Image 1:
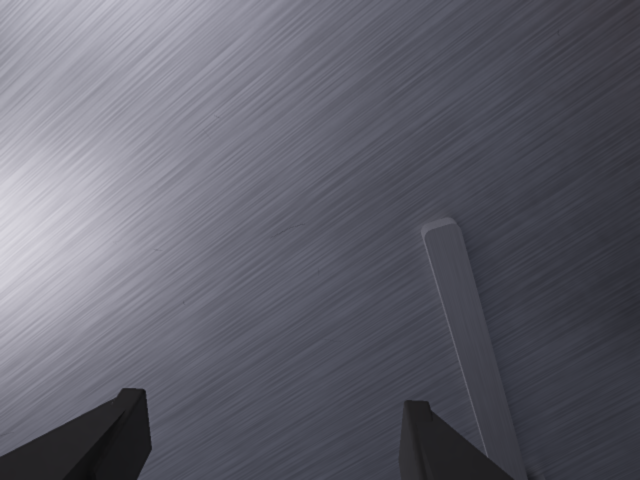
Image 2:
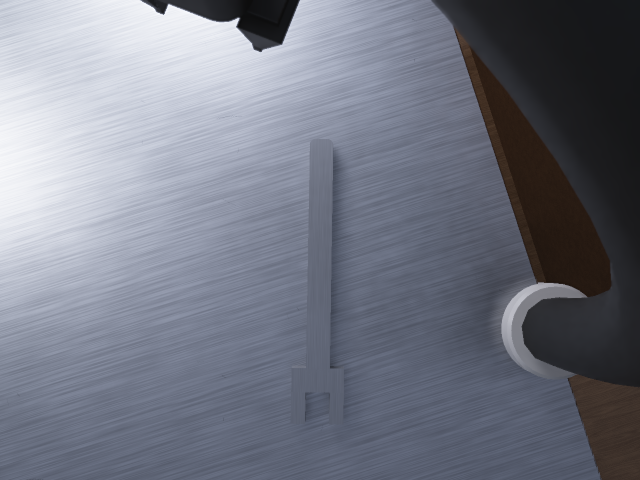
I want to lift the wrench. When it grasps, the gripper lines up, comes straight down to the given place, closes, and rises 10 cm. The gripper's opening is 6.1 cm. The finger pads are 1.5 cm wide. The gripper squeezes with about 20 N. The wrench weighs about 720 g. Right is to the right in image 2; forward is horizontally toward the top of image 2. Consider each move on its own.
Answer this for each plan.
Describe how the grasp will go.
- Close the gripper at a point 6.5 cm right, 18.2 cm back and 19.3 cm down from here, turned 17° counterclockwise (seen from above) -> It's held firmly, and lifts cleanly.
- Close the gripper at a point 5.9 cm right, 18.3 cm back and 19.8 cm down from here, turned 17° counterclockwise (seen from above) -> It's held firmly, and lifts cleanly.
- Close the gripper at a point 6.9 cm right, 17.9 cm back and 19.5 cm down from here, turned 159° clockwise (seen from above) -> It's held firmly, and lifts cleanly.
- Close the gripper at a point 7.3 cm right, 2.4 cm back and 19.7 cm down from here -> A finger catches its edge, and pushes it aside.
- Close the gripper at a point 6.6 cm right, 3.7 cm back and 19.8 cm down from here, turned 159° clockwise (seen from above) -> It swings in the fingers, since they grip too far from its center of mass.
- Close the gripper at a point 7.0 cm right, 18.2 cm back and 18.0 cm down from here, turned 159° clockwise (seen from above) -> The fingers miss it, and close on air.
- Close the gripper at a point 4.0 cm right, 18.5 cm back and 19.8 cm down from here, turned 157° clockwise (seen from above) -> A finger hits the wrench on the way in.
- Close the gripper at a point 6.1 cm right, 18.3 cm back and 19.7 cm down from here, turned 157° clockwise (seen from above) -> It's held firmly, and lifts cleanly.
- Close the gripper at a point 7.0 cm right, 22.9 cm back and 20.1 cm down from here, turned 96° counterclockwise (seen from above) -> A finger hits the wrench on the way in.
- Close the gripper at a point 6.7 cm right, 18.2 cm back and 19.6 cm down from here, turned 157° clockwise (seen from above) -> It's held firmly, and lifts cleanly.
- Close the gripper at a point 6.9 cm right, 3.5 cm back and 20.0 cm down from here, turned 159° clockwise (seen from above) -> It swings in the fingers, since they grip too far from its center of mass.
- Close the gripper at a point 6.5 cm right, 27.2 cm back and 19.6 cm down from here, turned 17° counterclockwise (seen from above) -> It swings in the fingers, since they grip too far from its center of mass.
